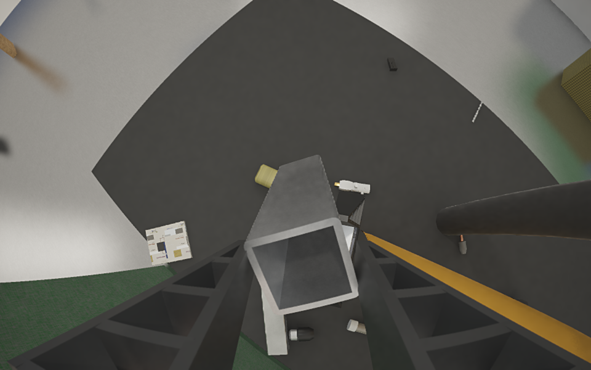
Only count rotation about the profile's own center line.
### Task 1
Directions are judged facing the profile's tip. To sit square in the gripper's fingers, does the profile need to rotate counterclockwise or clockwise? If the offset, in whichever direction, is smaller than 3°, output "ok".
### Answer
counterclockwise
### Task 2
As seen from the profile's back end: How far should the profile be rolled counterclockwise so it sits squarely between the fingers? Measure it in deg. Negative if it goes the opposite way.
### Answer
-17
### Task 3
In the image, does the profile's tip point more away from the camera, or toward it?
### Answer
away
